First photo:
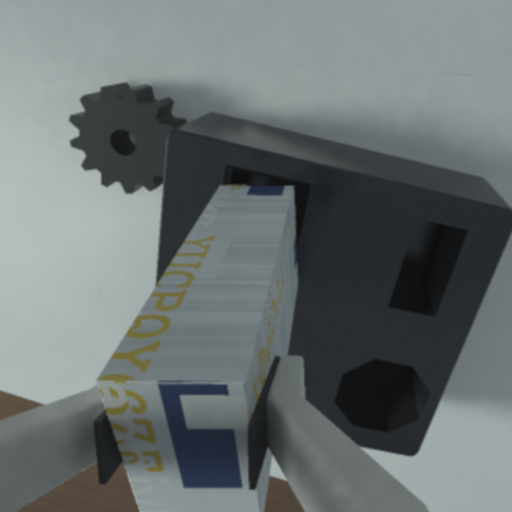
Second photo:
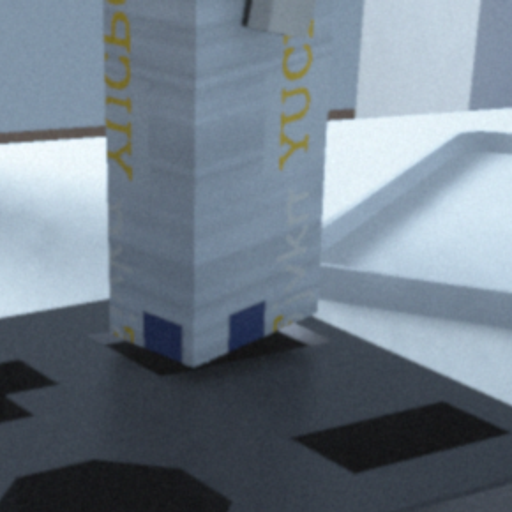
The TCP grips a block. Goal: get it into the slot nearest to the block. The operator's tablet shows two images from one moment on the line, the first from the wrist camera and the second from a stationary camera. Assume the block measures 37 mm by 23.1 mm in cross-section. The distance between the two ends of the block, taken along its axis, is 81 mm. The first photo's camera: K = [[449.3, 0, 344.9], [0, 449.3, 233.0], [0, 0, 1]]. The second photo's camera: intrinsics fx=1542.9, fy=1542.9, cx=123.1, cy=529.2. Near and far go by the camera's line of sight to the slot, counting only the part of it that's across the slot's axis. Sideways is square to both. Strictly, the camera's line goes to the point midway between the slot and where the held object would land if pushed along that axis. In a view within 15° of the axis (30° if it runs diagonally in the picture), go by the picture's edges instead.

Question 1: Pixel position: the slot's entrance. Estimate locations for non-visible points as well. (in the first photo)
[258, 232]
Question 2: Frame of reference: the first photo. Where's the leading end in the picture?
[261, 237]
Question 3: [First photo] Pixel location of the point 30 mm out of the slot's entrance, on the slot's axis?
[236, 274]
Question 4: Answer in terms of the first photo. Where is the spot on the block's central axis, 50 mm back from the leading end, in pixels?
[228, 338]
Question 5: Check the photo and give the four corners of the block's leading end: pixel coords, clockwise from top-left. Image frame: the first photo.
[220, 185], [293, 185], [297, 283], [232, 283]
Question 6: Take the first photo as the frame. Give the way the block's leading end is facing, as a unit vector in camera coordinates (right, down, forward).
[-0.01, -0.47, 0.88]
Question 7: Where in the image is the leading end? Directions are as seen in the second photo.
[215, 323]
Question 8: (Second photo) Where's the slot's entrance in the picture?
[209, 338]
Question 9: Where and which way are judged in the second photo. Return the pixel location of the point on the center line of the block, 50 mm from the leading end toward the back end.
[218, 75]
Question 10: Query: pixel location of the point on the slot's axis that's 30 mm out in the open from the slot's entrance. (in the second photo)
[215, 192]
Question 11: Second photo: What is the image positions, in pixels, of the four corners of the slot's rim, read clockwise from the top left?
[99, 336], [250, 307], [319, 339], [163, 371]
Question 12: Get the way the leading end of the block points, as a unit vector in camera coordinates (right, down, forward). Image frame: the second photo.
[0.02, 0.86, 0.51]
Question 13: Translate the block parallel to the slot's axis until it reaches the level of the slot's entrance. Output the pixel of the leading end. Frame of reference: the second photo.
[214, 340]
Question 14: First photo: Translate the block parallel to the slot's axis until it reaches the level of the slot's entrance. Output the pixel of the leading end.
[263, 233]
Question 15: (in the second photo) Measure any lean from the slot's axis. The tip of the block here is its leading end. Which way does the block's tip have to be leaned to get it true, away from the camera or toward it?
Toward
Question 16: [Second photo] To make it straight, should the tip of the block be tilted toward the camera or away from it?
The tip should be tilted 4.6° toward the camera.
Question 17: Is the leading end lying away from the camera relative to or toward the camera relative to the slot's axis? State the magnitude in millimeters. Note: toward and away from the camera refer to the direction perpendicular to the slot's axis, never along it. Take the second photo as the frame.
Toward, 1.3 mm
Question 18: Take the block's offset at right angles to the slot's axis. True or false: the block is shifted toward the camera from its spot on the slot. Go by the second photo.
True
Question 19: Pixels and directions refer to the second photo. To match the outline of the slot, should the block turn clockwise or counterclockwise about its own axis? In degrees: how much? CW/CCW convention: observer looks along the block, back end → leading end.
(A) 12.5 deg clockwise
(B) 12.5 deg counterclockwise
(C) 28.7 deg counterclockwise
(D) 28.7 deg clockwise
A
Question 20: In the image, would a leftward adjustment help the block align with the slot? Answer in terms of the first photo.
Yes
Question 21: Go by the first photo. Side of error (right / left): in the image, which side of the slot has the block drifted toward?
Right
